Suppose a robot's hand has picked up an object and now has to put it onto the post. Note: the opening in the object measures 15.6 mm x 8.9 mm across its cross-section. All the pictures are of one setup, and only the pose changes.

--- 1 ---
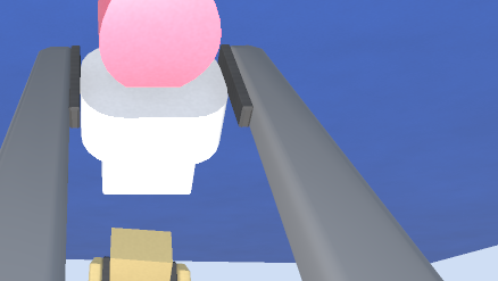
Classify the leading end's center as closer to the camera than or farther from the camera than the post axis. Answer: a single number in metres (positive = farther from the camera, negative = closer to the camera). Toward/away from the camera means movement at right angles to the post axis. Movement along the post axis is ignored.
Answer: 0.0052

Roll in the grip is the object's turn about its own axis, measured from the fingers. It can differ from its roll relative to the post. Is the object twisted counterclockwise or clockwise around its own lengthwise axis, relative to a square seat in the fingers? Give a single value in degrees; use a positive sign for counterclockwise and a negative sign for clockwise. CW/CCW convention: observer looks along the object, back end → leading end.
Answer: 0.0

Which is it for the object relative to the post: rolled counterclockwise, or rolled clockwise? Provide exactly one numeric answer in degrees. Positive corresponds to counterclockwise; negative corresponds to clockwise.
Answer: 5.0

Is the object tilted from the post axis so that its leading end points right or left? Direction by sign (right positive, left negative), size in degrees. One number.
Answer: -0.3

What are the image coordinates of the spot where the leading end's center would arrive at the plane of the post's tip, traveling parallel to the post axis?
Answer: [140, 225]

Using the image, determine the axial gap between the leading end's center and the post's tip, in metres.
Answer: 0.0208 m

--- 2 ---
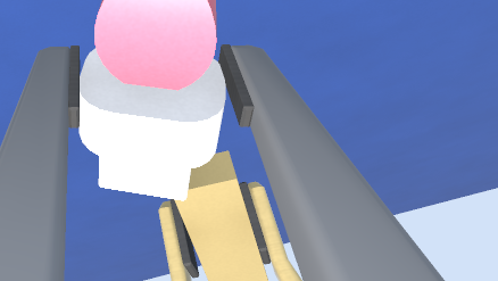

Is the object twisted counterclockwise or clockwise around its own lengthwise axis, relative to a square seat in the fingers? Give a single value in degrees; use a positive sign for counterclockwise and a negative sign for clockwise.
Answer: -11.5

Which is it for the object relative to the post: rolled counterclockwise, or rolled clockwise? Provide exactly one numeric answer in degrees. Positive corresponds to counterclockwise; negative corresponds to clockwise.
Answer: -11.5

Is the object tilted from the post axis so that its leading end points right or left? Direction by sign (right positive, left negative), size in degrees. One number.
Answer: -19.2

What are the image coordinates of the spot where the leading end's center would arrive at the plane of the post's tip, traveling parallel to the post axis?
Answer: [149, 183]

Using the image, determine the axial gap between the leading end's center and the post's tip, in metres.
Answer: 0.0043 m

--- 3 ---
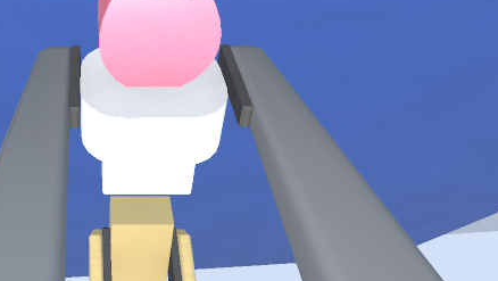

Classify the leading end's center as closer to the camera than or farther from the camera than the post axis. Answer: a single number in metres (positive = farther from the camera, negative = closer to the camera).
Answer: 0.0000

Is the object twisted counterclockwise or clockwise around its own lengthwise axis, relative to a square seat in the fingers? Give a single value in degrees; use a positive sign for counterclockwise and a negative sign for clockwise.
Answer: 0.0

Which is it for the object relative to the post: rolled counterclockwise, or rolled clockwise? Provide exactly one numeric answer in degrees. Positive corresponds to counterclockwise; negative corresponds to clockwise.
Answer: 0.0

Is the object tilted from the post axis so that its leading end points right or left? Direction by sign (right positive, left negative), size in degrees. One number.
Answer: 0.0

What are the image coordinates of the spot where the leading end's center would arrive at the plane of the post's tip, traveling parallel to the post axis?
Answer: [141, 210]

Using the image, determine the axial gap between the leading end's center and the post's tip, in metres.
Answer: 0.0136 m

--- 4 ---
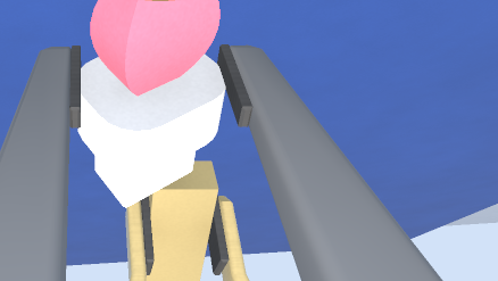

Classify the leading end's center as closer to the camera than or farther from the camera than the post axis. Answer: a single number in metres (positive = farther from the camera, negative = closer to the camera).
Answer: -0.0022

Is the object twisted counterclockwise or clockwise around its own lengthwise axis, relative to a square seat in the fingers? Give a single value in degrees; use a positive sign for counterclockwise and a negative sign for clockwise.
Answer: 31.5

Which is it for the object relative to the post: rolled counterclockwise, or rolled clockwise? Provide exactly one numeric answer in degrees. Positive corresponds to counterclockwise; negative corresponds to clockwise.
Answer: 31.5

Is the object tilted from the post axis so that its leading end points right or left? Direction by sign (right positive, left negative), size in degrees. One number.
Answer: -0.1

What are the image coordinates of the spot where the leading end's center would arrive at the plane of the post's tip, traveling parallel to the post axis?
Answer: [143, 175]

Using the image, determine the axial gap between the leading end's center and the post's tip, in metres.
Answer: 0.0021 m

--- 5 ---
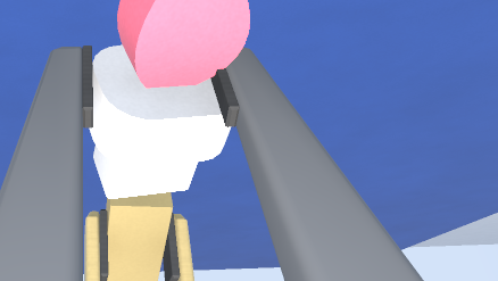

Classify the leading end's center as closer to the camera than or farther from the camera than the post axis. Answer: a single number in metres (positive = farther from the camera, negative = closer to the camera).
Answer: -0.0025

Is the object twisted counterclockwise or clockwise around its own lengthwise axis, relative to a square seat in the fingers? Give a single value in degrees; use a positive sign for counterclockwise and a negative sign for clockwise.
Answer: 14.0

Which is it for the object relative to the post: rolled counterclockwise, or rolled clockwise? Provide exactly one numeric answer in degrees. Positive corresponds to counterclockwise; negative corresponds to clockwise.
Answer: 13.9

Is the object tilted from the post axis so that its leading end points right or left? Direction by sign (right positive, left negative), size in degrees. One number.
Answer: -5.1

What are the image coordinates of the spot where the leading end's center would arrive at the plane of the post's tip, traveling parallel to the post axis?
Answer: [135, 200]

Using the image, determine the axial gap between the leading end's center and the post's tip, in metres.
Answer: 0.0097 m

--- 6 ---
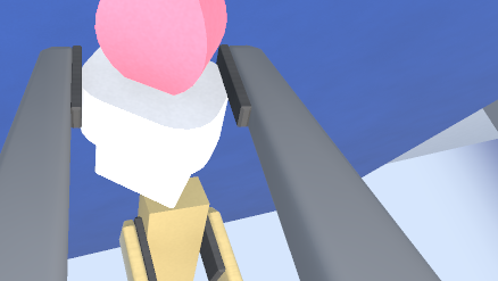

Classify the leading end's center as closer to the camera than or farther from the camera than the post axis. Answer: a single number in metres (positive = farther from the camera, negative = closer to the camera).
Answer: -0.0026

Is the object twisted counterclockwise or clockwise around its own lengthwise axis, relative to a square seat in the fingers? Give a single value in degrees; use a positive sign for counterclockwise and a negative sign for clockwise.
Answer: -30.0

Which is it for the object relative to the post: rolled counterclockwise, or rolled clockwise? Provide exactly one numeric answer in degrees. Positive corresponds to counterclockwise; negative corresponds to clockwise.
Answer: -40.3

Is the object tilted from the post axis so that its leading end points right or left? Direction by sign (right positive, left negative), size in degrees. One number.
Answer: -0.6

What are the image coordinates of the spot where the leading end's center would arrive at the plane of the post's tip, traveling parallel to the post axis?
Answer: [141, 197]

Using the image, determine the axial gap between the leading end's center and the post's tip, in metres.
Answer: 0.0097 m

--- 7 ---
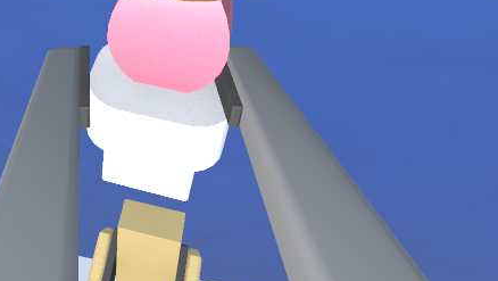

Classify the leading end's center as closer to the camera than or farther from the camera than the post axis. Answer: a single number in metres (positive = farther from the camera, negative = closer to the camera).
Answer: 0.0045

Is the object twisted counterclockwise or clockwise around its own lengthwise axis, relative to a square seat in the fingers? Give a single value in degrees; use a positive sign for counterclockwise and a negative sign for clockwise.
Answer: -16.1

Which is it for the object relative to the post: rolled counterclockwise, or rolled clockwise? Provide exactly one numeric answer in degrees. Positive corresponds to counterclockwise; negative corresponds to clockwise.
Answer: 0.1

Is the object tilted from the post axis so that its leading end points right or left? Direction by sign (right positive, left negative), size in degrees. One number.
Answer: -2.7

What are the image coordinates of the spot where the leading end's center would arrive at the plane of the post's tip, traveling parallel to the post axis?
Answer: [145, 202]

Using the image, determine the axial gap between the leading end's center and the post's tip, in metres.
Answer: 0.0124 m

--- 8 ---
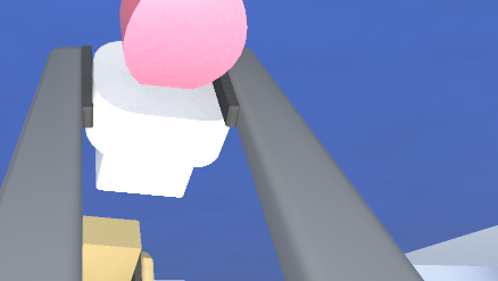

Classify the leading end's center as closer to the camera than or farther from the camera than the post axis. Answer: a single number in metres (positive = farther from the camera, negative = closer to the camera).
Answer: -0.0008

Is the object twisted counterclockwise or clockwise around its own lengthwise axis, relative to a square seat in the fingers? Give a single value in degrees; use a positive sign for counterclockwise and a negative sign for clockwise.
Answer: 0.0

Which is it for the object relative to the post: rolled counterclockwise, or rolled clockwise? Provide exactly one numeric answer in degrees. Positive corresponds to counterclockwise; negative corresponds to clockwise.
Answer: 0.0

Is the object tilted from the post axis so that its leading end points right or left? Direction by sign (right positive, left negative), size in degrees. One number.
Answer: 0.0

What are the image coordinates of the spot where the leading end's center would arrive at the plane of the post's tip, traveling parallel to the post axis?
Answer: [118, 237]

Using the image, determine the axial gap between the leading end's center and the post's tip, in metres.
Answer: 0.0248 m
